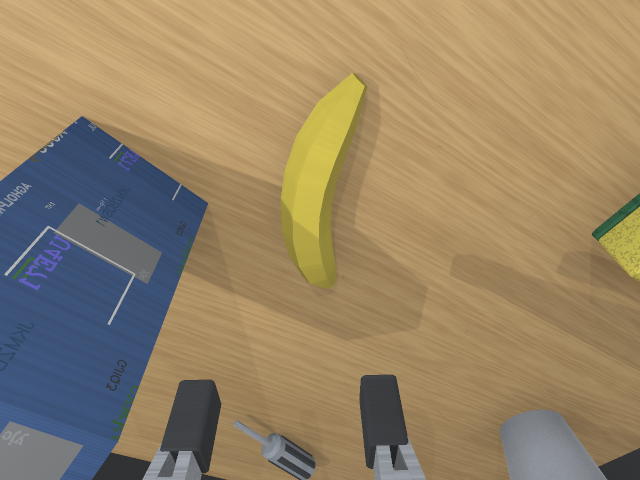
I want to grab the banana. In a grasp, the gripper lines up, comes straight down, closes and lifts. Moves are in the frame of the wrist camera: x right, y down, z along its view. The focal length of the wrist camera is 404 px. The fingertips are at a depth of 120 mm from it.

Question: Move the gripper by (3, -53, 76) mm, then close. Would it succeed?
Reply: No.

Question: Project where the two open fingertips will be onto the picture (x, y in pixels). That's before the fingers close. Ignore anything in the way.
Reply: (263, 224) and (350, 221)
